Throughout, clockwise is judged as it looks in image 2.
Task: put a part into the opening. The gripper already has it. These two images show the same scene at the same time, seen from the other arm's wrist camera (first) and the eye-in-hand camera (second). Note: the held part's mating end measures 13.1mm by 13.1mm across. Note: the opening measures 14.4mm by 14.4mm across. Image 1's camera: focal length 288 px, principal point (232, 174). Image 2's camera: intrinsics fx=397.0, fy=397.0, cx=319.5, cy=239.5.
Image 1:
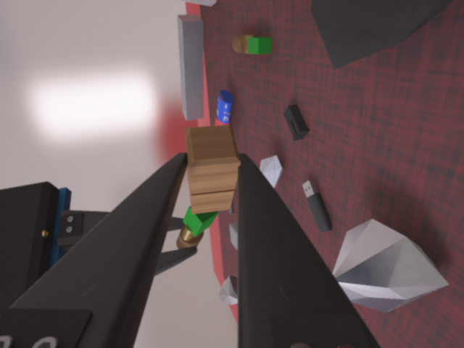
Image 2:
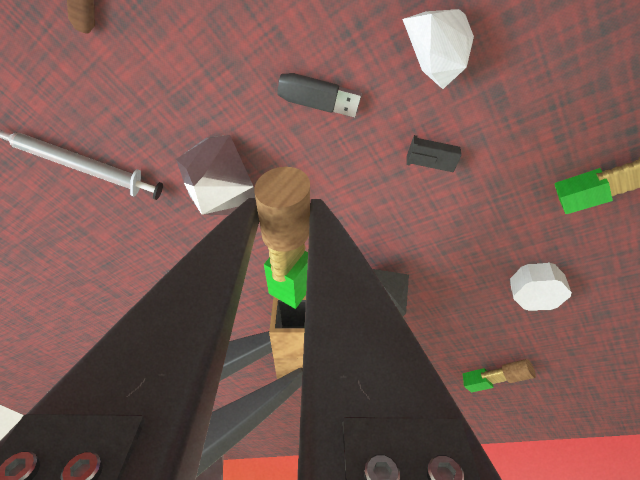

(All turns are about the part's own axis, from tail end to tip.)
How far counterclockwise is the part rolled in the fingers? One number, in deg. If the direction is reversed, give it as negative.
-31
